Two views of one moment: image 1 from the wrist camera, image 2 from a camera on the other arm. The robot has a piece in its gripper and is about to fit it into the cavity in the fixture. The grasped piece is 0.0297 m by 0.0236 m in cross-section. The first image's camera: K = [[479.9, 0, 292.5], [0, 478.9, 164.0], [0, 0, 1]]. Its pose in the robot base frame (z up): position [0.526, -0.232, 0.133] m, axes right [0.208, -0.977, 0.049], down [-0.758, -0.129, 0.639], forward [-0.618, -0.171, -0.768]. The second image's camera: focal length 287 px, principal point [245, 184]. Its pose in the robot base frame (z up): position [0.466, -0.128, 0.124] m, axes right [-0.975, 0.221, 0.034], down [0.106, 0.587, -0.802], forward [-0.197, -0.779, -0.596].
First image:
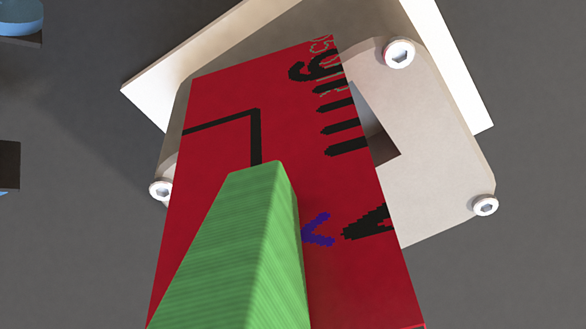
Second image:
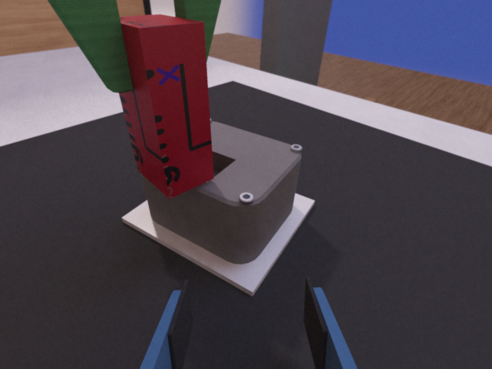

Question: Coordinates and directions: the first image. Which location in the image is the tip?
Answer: [279, 103]
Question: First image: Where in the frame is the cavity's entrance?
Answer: [320, 150]
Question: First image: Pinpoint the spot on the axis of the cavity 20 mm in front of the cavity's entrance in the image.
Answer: [329, 211]
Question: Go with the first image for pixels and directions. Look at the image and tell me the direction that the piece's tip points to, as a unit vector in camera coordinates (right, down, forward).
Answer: [-0.07, -0.63, 0.78]
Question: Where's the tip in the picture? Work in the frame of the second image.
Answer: [175, 174]
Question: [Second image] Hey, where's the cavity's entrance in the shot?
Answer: [198, 161]
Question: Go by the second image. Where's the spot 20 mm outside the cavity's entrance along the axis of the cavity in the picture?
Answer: [195, 125]
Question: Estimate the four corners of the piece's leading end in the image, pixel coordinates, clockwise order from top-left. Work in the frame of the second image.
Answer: [137, 170], [179, 154], [213, 178], [169, 199]
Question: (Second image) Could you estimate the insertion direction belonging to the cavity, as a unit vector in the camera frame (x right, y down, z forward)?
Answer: [-0.03, 0.80, 0.60]
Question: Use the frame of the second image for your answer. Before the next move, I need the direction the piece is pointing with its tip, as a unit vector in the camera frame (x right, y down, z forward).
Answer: [-0.01, 0.81, 0.59]
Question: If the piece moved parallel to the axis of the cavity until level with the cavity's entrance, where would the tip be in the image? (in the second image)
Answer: [175, 176]
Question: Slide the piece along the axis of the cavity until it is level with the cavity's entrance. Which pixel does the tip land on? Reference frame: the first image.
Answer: [279, 100]
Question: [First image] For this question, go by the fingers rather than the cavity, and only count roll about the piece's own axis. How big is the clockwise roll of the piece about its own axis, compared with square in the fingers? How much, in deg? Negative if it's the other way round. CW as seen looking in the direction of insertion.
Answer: 0
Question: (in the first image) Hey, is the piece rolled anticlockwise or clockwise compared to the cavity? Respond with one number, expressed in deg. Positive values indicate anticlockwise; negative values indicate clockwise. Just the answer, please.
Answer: -16
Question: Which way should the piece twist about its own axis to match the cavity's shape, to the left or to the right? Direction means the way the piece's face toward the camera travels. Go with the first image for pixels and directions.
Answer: Left
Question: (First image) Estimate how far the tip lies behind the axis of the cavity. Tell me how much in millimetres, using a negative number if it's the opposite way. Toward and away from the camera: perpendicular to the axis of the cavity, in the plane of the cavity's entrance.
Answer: -15
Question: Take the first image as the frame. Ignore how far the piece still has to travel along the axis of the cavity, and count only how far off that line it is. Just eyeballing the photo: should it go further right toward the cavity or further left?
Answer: It should go further right.
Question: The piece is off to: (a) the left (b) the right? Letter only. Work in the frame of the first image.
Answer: a
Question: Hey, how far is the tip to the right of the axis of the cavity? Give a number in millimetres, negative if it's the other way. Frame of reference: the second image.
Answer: -12
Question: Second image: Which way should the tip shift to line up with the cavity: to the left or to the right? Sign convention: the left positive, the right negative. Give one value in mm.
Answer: -12
